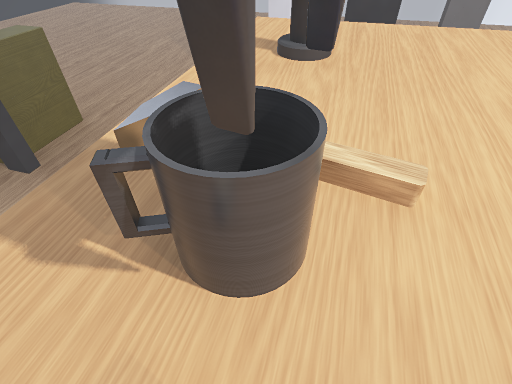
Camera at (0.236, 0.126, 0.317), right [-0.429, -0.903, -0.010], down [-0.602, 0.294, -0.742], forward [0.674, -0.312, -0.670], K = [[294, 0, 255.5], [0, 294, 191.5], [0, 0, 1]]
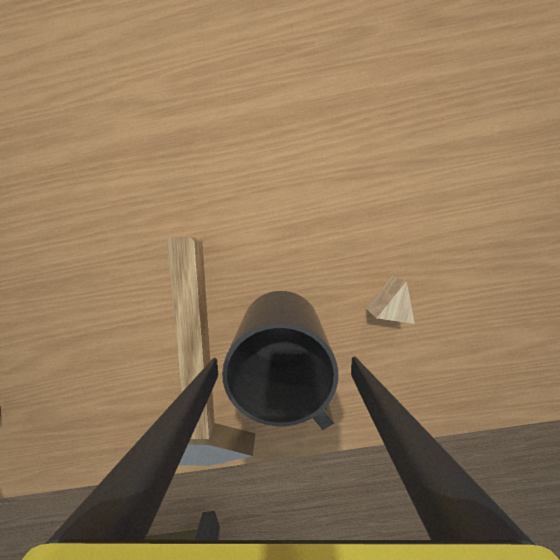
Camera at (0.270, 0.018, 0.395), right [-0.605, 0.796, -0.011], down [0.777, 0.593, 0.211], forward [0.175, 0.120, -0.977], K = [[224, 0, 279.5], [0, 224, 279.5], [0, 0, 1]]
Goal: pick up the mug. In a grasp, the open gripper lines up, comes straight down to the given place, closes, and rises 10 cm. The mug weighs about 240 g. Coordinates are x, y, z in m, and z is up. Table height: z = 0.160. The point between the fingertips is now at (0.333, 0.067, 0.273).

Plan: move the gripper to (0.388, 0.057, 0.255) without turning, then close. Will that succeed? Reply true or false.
false

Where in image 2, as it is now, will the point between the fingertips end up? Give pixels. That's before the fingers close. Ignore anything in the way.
(226, 397)

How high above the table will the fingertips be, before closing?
0.095 m
